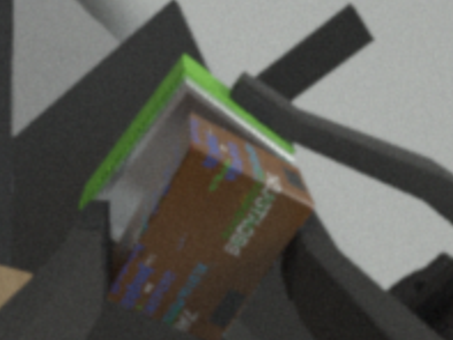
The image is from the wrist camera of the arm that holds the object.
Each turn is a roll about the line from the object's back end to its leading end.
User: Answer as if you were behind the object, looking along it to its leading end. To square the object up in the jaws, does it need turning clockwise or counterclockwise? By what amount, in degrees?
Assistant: 27.3° counterclockwise

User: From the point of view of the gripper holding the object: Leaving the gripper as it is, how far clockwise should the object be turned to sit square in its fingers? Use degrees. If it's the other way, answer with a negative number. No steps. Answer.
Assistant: -27.3
